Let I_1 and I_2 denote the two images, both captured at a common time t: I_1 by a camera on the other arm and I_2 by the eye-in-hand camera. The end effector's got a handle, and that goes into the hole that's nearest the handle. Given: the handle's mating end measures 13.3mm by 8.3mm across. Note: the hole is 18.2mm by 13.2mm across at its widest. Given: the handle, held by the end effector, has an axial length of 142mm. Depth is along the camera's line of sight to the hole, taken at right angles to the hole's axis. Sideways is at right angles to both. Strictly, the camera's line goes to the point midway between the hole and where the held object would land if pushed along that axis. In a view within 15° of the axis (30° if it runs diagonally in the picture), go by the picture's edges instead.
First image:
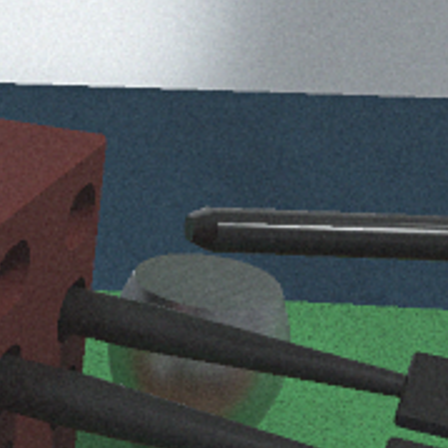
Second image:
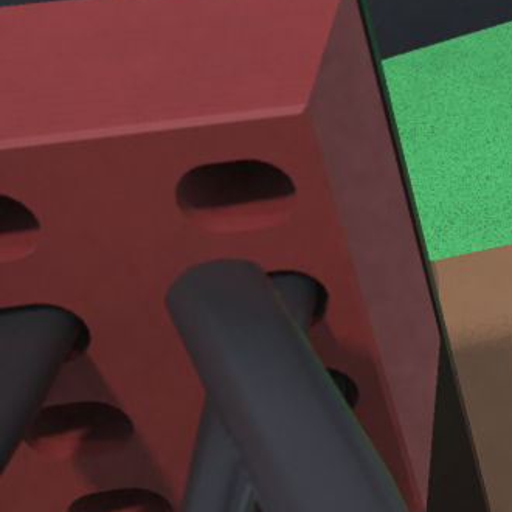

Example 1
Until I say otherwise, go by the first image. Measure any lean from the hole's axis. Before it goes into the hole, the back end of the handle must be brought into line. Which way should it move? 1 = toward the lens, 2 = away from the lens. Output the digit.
1
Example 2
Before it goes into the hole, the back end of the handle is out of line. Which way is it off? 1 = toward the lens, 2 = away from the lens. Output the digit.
2
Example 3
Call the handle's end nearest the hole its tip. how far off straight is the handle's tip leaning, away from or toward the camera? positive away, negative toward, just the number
-26°
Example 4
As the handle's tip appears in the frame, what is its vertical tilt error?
Tip tilted down
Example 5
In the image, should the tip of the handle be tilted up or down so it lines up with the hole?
up
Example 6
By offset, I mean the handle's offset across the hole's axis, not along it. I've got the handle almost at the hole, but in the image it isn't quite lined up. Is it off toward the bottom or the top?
top
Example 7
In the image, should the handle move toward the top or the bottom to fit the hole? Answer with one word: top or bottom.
bottom
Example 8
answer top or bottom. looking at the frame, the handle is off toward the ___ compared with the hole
top
